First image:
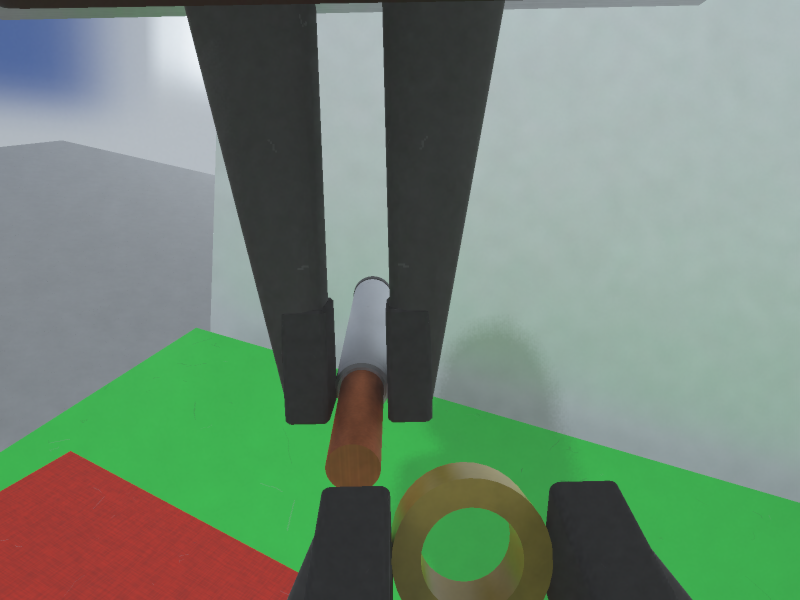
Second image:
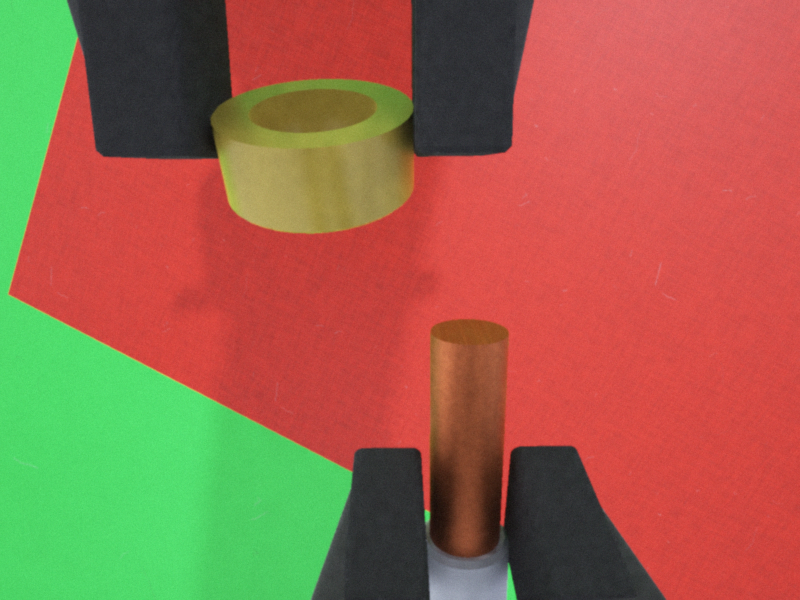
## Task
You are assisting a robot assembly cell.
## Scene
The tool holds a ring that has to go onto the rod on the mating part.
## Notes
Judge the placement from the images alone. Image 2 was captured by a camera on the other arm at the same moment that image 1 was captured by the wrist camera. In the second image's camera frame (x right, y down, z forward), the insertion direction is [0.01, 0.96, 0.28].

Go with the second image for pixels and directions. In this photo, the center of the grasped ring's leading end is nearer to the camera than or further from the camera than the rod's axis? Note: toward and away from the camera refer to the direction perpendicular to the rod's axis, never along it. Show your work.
The second image: leading end at [322, 187], rod at [469, 331]
The first image: leading end at [463, 534], rod at [353, 468]
Let g be the gap along the axis, d the offset away from the second image's camera, and s the offset to the right in the second image
s ≈ -14.4 mm
In the second image it looks 13.2 mm out along the axis: 0.94 g + 0.33 d + 0.04 s = 13.2
In the first image it looks 6.3 mm out along the axis: 0.57 g + 0.81 d + 0.12 s = 6.3
Solving: g = 14.8 mm, d = -0.5 mm
Final answer: nearer

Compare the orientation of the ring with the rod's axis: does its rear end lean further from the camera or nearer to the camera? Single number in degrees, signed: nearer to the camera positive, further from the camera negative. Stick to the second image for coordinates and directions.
21

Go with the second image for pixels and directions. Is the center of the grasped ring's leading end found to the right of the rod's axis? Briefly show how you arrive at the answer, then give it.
Leading end at [322, 187], rod at [469, 331]
Gap along the axis ≈ 14.8 mm
Pushed straight on, it lands at [329, 334]
Its miss has a component of 140.0 px to the left
Scale that way ≈ 9.73 px/mm
Offset = 140.0 / 9.73 = 14.4 mm
Final answer: no

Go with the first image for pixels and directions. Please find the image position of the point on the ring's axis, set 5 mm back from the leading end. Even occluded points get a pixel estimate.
[469, 550]

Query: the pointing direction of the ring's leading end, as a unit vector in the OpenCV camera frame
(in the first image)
[-0.02, 0.04, 1.00]

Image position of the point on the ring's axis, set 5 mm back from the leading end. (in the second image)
[316, 137]

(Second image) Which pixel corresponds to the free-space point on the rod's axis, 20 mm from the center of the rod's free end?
[474, 129]

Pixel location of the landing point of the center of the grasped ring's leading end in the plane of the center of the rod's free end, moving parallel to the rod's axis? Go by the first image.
[452, 462]

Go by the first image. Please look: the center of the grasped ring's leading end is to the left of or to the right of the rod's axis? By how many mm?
right, 14.4 mm

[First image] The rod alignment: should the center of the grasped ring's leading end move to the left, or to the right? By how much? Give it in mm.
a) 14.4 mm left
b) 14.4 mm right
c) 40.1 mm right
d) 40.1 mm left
a
